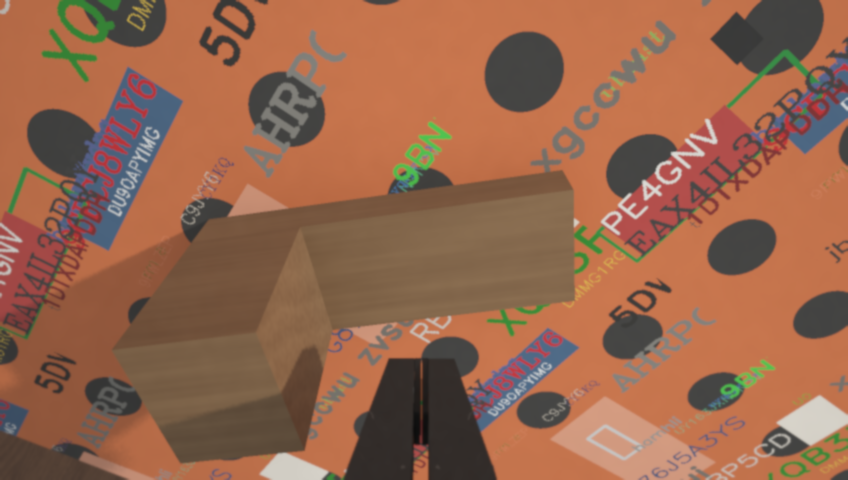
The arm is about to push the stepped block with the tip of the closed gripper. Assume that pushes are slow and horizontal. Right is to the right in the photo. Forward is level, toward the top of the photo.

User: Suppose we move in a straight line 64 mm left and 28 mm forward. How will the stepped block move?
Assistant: It slides, and turns counterclockwise by about 20° (seen from above).

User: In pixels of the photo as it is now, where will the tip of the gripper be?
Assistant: [166, 292]

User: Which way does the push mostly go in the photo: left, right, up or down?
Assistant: left

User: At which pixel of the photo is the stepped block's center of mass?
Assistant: [323, 295]

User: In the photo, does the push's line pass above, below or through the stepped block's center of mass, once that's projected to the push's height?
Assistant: Above it
